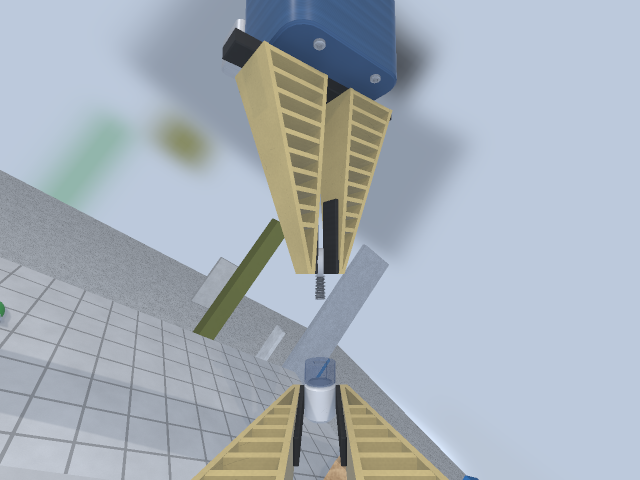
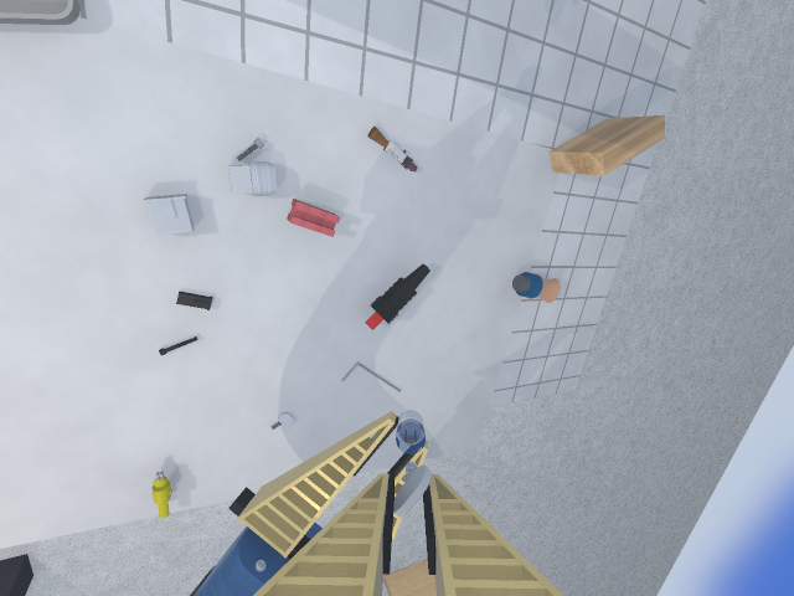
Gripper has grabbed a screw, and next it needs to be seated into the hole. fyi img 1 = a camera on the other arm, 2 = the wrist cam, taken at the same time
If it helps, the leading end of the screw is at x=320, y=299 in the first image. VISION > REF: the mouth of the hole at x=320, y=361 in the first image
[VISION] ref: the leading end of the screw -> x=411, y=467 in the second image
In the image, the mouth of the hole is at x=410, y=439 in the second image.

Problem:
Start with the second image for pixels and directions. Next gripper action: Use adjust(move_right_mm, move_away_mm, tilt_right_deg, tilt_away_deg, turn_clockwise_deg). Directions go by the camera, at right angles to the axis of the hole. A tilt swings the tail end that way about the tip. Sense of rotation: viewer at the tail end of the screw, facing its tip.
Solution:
adjust(0.0, 0.0, 0, 0, 0)
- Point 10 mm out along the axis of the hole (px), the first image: x=320, y=338
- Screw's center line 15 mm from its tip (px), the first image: x=320, y=266
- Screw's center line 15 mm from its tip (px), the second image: x=411, y=487
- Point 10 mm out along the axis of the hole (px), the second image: x=410, y=448
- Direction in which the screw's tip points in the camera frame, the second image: [0.03, -0.01, 1.00]
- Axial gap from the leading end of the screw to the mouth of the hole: 0.0276 m
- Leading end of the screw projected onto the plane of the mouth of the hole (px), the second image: x=410, y=439
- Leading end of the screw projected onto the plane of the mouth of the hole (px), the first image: x=320, y=361
